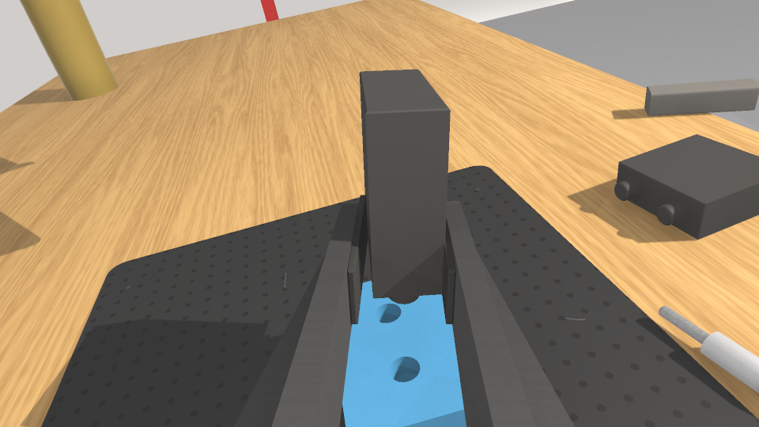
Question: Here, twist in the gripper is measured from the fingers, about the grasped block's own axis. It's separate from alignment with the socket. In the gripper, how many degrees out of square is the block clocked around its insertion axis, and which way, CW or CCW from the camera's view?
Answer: 5.8° CCW
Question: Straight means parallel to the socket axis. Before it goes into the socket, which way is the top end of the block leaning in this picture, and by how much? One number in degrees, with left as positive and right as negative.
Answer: -9.0°
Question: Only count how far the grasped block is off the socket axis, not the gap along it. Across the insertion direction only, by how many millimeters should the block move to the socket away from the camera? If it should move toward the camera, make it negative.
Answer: -6.0 mm
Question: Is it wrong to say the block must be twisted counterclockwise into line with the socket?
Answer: No
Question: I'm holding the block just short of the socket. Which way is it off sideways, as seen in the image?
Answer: Right.
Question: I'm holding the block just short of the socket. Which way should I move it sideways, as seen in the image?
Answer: Left.
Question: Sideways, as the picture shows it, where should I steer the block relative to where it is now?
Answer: Further left
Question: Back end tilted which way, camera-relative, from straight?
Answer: Away from the camera.
